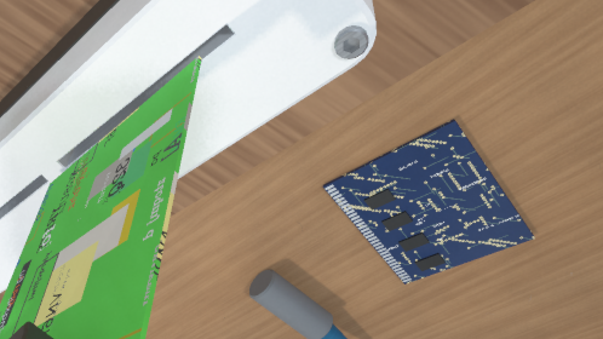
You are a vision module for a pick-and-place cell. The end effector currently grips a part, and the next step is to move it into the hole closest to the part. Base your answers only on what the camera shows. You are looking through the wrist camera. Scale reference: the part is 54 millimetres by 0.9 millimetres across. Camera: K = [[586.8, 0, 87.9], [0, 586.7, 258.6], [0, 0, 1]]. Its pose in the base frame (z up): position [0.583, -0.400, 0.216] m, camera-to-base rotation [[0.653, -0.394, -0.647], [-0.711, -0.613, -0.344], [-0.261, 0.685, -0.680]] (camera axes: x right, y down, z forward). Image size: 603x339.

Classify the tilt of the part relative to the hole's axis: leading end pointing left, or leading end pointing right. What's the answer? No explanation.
left
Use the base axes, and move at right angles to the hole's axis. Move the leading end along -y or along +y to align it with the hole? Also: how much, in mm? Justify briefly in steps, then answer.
Move right ≈ 2.0 mm, along [0.43, -0.90, 0.00]
Move farther from the camera ≈ -4.9 mm, along [-0.90, -0.43, 0.00]
y: 2.0 × -0.9 + -4.9 × -0.43 = 0.3 mm
So: +y, 0.3 mm
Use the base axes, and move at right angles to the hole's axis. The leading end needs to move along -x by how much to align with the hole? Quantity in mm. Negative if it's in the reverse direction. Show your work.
Move right ≈ 2.0 mm, along [0.43, -0.90, 0.00]
Move farther from the camera ≈ -4.9 mm, along [-0.90, -0.43, 0.00]
x: 2.0 × 0.43 + -4.9 × -0.9 = 5.3 mm
So: -5.3
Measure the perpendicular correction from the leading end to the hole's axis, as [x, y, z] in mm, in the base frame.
[5.3, 0.3, 0.0]
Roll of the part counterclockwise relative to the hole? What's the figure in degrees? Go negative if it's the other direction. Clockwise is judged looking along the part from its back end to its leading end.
3
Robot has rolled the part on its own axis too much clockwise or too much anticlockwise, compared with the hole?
anticlockwise
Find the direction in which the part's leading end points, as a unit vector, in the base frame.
[0.03, 0.07, -1.00]
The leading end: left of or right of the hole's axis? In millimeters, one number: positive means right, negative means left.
-2.0
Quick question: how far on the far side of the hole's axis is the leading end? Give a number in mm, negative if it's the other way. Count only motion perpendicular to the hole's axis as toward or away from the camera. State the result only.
4.9
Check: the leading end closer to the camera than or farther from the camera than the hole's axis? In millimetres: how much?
farther, 4.9 mm
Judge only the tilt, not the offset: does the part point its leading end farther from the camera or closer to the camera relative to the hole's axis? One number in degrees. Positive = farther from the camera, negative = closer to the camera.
-3
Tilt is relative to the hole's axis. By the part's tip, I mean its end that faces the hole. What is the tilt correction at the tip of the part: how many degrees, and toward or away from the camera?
3° away from the camera
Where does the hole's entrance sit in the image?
[134, 106]
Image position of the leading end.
[115, 128]
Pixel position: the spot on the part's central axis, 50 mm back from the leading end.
[61, 291]
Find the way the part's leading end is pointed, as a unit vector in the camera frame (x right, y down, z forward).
[0.23, -0.74, 0.64]
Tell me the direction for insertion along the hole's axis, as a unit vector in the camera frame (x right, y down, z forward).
[0.26, -0.68, 0.68]
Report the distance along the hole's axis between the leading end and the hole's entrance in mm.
4.4 mm
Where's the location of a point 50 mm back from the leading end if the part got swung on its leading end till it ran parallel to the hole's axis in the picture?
[52, 277]
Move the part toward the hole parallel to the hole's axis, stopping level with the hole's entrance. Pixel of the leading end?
[120, 119]
